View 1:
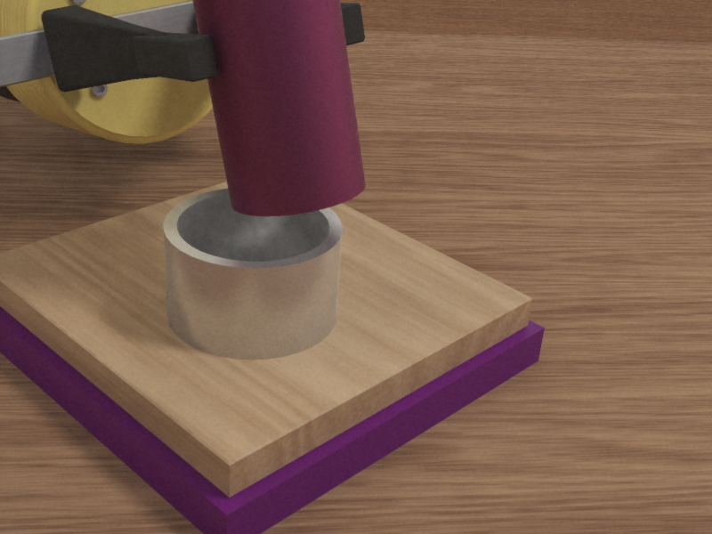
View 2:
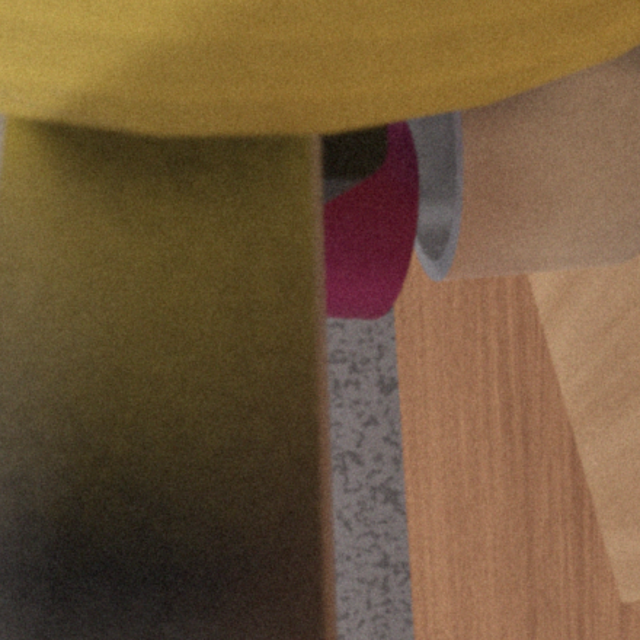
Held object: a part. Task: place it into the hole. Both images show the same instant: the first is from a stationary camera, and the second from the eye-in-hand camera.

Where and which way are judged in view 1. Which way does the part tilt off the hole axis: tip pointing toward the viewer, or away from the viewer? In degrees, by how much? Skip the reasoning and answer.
Toward, 9°
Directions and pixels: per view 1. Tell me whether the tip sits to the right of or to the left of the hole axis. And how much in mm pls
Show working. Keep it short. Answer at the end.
Tip at (298,194), hole at (253,224)
Gap along the axis ≈ 8.0 mm
Pushed straight in, it lands at (297,223)
Its miss has a component of 43.5 px to the right
Scale that way ≈ 4.02 px/mm
Offset = 43.5 / 4.02 = 10.8 mm
=> Right, 10.8 mm
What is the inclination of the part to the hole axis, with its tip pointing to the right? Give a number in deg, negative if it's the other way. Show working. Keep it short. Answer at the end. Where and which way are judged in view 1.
Tip at (298,194)
30 mm back along its center line: (278,73)
If it were straight, that would be at (303,76)
The difference has a component of 24.2 px to the left
At about 4.28 px/mm, that's 24.2 / 4.28 = 5.7 mm
Its tail end leans asin(5.7 / 30) = 11° that way, so its tip points to the right
=> 11
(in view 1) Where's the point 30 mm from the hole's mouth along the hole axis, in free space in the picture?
(255,110)
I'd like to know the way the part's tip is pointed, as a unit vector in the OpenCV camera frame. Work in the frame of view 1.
[0.14, 0.93, 0.35]
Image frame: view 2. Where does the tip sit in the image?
(376,216)
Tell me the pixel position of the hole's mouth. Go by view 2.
(423,142)
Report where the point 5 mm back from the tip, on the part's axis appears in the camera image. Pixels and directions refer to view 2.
(346,215)
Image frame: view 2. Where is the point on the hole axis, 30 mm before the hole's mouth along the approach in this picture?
(234,165)
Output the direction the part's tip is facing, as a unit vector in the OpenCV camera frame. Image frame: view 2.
[1.00, 0.05, 0.04]
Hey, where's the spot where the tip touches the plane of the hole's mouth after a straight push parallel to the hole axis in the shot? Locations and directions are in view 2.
(428,211)
